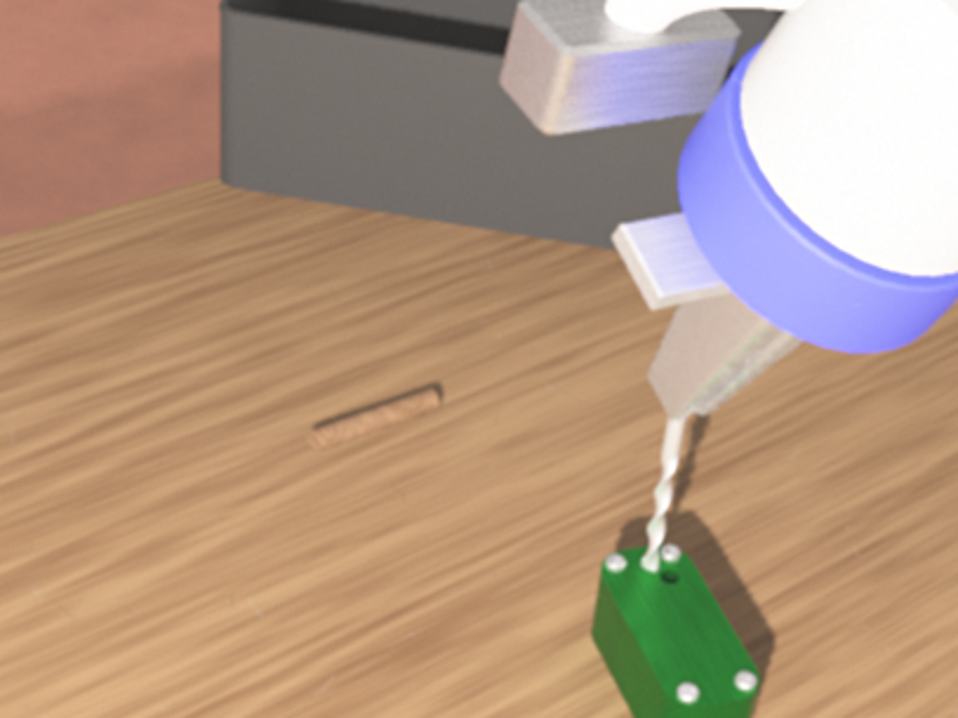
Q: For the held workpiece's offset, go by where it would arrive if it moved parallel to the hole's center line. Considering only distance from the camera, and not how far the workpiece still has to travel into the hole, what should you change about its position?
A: Move it closer to the camera

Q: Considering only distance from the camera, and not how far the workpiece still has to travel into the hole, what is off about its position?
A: It is too far from the camera

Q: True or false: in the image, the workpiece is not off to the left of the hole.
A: False

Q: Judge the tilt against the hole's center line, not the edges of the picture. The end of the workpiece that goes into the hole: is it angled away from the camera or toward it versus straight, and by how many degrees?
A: Toward the camera, 5°
